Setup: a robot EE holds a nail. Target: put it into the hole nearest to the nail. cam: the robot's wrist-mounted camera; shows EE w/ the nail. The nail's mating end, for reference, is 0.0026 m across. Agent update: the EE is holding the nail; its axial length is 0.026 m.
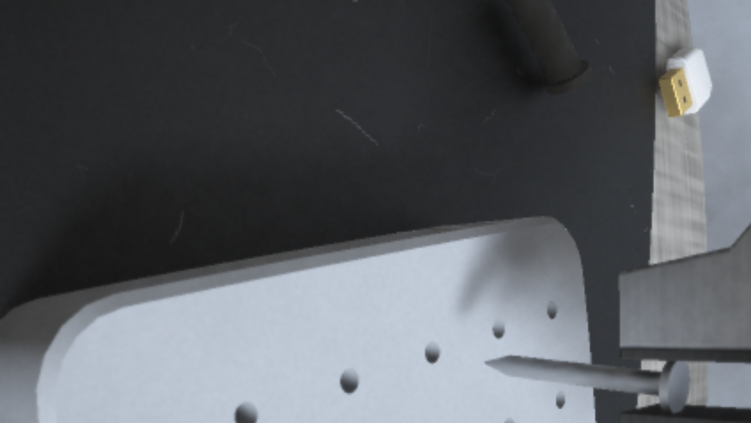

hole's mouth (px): (432, 352)
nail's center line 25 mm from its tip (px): (670, 385)
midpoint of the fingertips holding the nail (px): (640, 382)
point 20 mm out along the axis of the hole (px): (568, 357)
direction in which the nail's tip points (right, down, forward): [-0.67, -0.06, 0.74]
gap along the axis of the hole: 7.4 mm
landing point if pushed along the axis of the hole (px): (439, 360)

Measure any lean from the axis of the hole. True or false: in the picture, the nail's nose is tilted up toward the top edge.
True

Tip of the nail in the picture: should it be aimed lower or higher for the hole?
lower

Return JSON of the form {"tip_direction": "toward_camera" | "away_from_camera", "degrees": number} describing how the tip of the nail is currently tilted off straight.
{"tip_direction": "away_from_camera", "degrees": 2.4}

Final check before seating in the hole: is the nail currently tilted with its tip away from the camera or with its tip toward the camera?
It is tilted with its tip 2.4° away from the camera.

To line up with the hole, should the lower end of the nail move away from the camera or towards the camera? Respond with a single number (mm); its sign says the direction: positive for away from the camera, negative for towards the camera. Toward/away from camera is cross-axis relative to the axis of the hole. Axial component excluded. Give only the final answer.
-1.4

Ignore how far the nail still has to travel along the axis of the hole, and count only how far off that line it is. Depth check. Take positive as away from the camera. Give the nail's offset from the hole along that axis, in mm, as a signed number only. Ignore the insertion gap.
+1.4

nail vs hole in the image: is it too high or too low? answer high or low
low

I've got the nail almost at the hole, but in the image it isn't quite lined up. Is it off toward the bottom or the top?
bottom
